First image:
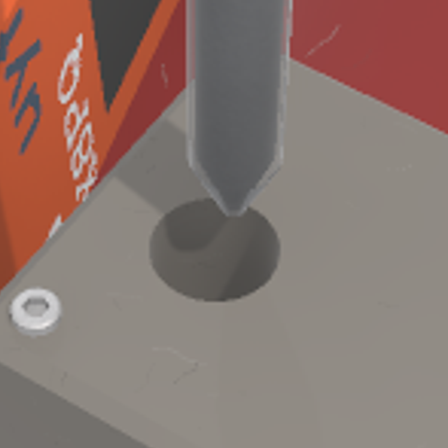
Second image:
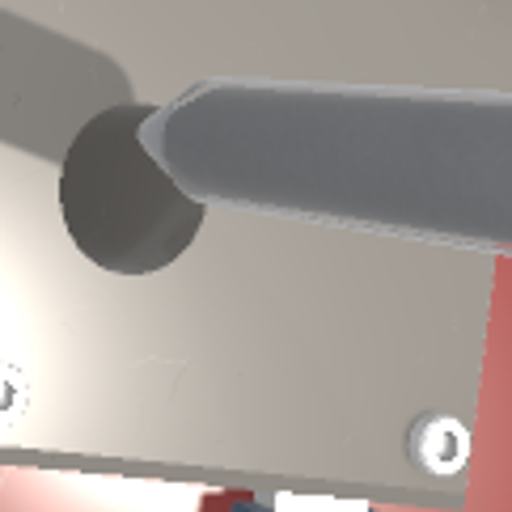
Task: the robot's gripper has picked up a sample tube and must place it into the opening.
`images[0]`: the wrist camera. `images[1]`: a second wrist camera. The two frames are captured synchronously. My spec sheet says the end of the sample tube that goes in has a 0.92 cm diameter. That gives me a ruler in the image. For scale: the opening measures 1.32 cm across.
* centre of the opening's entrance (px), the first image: (214, 249)
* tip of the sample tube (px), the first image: (233, 207)
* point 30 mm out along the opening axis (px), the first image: (220, 35)
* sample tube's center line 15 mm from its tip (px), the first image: (236, 107)
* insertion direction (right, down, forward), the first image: [-0.02, 0.58, 0.82]
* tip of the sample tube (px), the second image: (150, 133)
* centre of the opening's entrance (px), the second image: (135, 188)
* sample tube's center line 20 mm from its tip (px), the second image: (330, 153)
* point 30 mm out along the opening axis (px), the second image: (419, 226)
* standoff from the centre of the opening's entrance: 1.8 mm
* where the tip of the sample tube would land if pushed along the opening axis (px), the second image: (136, 132)
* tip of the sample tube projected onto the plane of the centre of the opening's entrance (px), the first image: (233, 219)
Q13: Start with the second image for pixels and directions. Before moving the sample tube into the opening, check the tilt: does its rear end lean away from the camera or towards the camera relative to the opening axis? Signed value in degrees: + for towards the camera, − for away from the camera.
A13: 0
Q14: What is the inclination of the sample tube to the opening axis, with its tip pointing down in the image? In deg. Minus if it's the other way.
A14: -1
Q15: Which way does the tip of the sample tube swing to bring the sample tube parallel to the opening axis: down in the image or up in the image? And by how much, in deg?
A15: 1° down
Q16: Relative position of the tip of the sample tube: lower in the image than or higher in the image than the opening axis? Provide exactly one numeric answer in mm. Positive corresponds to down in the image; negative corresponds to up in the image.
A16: -4.2
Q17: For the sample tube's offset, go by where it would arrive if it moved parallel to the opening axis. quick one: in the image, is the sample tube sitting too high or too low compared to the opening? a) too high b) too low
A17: a
